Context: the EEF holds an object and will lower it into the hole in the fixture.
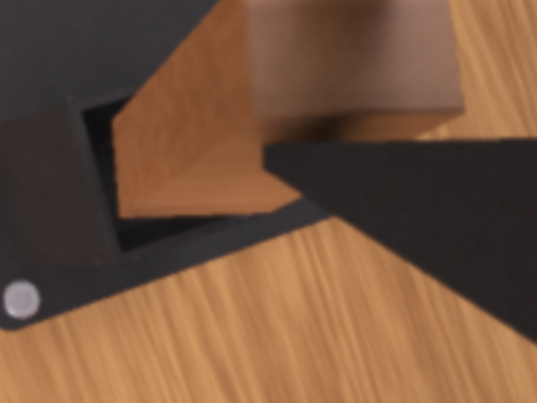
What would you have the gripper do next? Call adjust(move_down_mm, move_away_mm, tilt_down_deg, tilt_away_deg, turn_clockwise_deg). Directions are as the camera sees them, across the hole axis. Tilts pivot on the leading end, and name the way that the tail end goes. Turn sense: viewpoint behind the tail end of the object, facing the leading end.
adjust(-2.0, 2.5, 11, 8, -16)
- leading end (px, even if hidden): [190, 167]
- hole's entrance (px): [189, 154]
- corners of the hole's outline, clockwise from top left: [80, 110], [253, 59], [292, 195], [121, 253]
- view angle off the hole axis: 27°
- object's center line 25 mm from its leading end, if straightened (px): [277, 157]
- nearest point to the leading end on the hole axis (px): [203, 152]
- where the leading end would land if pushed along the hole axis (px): [176, 169]
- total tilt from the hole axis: 13°
